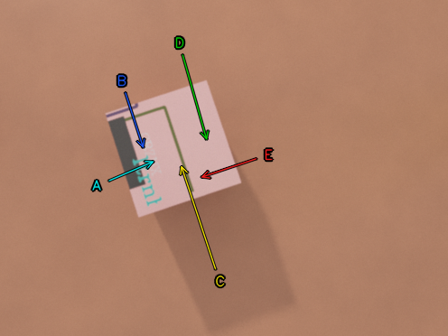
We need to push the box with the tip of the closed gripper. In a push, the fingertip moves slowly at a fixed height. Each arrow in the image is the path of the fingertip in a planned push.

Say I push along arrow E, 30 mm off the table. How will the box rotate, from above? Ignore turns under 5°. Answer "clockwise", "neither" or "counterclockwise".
clockwise
